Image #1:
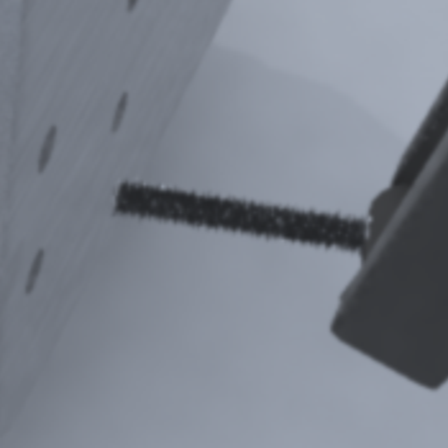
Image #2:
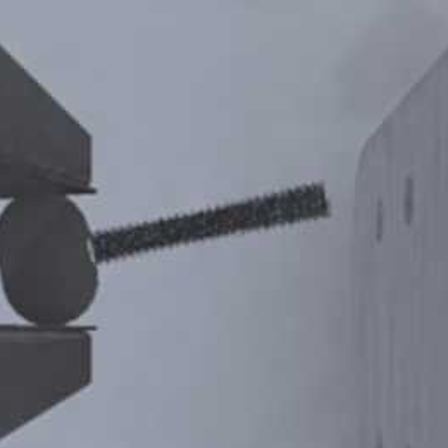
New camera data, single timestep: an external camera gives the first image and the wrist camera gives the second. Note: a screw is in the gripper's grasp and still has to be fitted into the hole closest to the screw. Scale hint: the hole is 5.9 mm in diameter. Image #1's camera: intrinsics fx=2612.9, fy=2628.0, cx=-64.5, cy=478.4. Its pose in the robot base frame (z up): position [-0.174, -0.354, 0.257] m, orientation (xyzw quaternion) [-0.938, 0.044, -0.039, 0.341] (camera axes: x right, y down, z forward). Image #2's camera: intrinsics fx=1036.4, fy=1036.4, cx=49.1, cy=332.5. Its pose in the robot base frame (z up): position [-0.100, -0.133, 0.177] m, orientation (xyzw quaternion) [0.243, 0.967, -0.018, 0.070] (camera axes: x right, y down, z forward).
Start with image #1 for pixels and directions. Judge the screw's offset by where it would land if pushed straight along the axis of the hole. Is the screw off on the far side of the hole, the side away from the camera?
Yes
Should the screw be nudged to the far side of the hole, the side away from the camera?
No
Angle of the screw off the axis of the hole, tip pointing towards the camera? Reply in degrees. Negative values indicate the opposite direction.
8
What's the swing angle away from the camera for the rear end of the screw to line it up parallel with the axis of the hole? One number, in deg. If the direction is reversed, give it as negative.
-8
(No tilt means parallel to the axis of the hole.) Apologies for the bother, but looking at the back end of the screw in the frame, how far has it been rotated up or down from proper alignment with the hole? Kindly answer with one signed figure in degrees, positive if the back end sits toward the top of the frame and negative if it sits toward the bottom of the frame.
+8°
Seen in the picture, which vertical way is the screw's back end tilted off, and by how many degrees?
Up, 8°
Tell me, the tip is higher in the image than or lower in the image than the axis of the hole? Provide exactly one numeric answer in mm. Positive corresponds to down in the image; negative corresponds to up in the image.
2.8
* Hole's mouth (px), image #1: (47, 149)
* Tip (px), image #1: (113, 196)
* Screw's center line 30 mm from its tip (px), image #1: (373, 237)
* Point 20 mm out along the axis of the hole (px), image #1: (211, 200)
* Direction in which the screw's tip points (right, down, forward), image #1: [-0.98, -0.17, 0.09]
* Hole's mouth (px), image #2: (408, 201)
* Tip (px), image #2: (327, 198)
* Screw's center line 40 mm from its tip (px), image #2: (7, 267)
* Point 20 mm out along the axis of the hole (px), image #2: (234, 204)
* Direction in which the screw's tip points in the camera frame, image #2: [0.97, -0.20, -0.14]
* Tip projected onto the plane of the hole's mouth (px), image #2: (403, 197)
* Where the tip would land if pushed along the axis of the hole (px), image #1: (42, 174)
